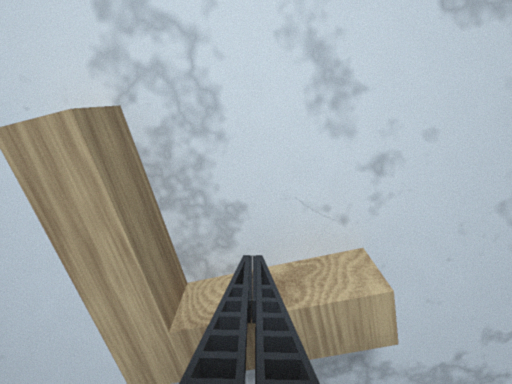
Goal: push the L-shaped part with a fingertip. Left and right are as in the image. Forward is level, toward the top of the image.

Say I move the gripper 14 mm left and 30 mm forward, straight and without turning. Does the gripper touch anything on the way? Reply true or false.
false
